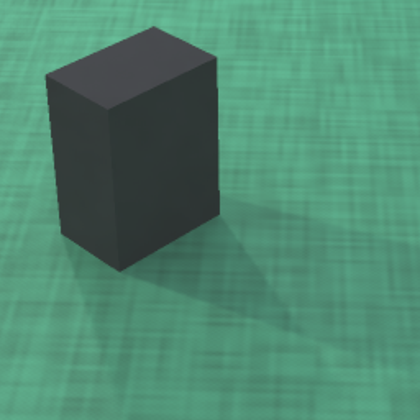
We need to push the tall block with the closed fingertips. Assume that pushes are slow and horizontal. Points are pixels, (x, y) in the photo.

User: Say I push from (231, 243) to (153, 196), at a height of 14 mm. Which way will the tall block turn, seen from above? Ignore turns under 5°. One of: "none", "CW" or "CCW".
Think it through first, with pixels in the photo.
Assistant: In the photo, it goes mostly left.
The center of mass is at (136, 148). Projected to the push's height, it's at (139, 188).
The push's line passes through the center of mass.
Pushing left, through the center of mass, slides it with almost no turn.
Answer: none
